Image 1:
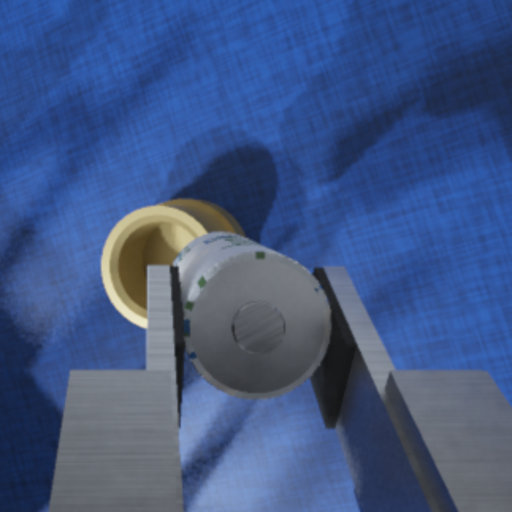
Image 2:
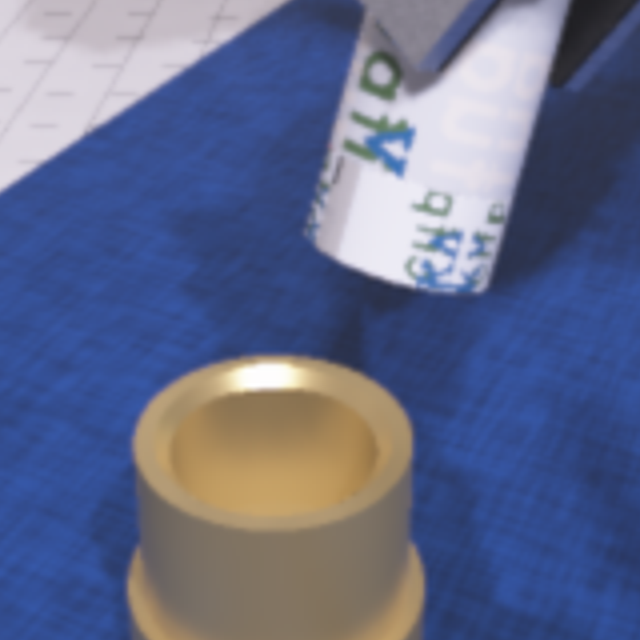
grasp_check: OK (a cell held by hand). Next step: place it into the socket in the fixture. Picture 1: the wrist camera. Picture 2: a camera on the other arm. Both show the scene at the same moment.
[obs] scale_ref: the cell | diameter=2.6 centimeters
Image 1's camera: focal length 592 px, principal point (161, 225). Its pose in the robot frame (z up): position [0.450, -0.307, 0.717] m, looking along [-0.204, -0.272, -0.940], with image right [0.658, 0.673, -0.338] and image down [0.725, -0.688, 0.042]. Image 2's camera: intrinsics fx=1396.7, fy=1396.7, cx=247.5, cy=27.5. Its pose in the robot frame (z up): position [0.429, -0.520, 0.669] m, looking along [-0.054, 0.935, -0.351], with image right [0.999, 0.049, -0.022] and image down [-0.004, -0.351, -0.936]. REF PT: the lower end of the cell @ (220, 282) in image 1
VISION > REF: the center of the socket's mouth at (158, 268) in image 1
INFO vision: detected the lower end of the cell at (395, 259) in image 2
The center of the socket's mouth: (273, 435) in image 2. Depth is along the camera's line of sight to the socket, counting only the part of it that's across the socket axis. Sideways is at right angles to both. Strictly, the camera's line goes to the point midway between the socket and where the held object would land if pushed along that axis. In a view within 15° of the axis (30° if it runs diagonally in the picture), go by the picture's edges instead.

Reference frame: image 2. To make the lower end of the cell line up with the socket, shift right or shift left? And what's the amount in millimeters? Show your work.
Tip at (395, 259), socket at (273, 435)
Gap along the axis ≈ 17.5 mm
Pushed straight in, it lands at (393, 366)
Its miss has a component of 120.5 px right
Scale that way ≈ 7.23 px/mm
Offset = 120.5 / 7.23 = 16.7 mm
So: left, 16.7 mm

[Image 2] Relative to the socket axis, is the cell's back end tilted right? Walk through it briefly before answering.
Tip at (395, 259)
20 mm back along its center line: (434, 122)
If it were straight, that would be at (397, 128)
The difference has a component of 38.7 px right
At about 7.39 px/mm, that's 38.7 / 7.39 = 5.2 mm
Its back end leans asin(5.2 / 20) = 15° that way, so its tip points left
So: yes

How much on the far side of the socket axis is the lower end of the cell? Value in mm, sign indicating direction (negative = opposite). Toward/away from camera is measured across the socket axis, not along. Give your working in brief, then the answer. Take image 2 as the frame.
Image 2: tip at (395, 259), socket at (273, 435)
Image 1: tip at (220, 282), socket at (158, 268)
Let g be the gap along the axis, d the offset away from image 2's camera, and s the offset to the right in image 2
s ≈ 16.7 mm
In image 2 it looks 23.3 mm out along the axis: 0.8 g + 0.6 d - 0.03 s = 23.3
In image 1 it looks -14.1 mm out along the axis: 0.36 g - 0.85 d - 0.39 s = -14.1
Solving: g = 17.5 mm, d = 16.3 mm
So: 16.3

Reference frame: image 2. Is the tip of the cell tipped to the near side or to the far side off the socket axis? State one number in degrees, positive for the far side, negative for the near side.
-15
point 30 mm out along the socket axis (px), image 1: (116, 281)
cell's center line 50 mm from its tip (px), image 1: (257, 326)
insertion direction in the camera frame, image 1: [0.34, -0.04, 0.94]
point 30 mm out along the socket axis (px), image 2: (269, 236)
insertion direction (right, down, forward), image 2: [0.02, 0.94, 0.35]
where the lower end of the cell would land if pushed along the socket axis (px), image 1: (235, 274)
